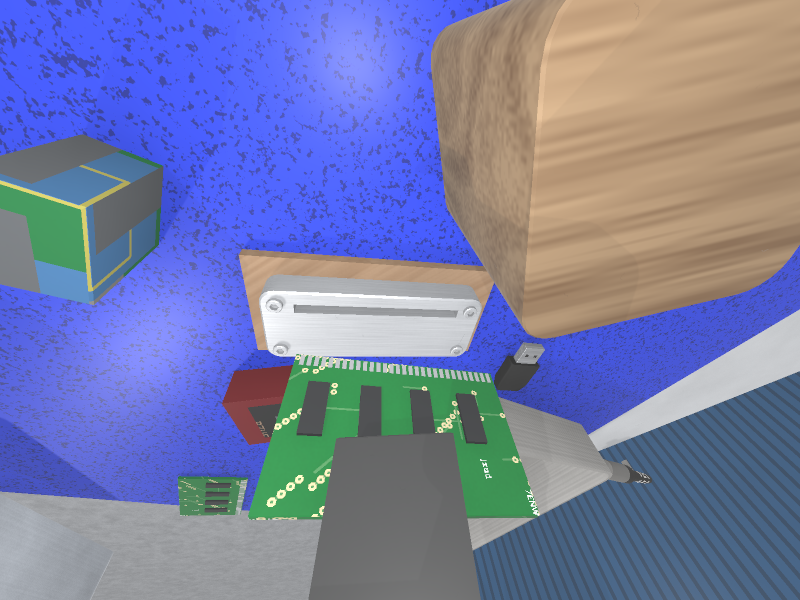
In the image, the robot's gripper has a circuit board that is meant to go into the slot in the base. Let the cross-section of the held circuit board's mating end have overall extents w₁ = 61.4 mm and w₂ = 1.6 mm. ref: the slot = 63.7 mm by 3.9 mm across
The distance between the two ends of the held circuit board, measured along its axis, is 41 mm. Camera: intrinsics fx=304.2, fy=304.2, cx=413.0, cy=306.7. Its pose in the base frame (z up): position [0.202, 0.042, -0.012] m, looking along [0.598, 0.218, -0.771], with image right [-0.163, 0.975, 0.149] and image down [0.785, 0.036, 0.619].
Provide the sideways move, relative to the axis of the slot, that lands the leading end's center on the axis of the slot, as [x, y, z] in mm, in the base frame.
[2.5, -3.8, 0.0]

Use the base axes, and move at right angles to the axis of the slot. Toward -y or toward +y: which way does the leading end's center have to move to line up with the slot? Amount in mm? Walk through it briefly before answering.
Move to the right ≈ -4.2 mm, along [-0.20, 0.98, 0.00]
Move further from the camera ≈ 1.7 mm, along [0.98, 0.20, 0.00]
y: -4.2 × 0.98 + 1.7 × 0.2 = -3.8 mm
Answer: -y, 3.8 mm

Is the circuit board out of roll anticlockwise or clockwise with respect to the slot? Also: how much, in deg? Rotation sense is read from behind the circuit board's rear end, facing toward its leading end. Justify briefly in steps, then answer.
Across its leading end, its midline runs from [300, 355] to [486, 374]
Matched to the slot, that would run from [300, 360] to [488, 369]
So it's rolled about 4° clockwise
Answer: Clockwise, 4°

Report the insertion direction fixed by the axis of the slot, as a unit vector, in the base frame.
[0.00, 0.00, -1.00]

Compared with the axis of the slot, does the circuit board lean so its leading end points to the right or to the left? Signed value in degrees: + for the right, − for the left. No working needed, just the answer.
+4

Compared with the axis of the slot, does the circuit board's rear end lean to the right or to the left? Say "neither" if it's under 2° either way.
Left

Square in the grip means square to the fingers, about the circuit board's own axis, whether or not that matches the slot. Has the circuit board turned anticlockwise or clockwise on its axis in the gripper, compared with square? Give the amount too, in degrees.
Clockwise, 14°

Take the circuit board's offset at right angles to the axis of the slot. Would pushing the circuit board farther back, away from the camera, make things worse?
No

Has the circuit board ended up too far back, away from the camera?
No

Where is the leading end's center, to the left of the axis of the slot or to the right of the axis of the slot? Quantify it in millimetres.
Right, 4.2 mm

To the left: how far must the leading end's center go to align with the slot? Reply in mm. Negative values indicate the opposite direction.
+4.2

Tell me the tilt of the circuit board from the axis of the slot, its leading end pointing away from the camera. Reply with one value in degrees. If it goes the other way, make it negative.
+1

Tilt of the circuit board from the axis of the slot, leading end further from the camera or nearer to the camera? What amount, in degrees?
Further, 1°
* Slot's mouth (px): [380, 311]
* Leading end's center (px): [399, 365]
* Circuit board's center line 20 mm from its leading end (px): [402, 424]
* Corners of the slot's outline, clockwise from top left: [293, 304], [458, 310], [456, 317], [294, 312]
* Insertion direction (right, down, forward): [-0.15, -0.62, 0.77]
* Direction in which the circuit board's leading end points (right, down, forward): [-0.08, -0.62, 0.78]
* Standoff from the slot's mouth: 29.7 mm
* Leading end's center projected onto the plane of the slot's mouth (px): [390, 307]
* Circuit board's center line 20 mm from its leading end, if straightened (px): [407, 424]
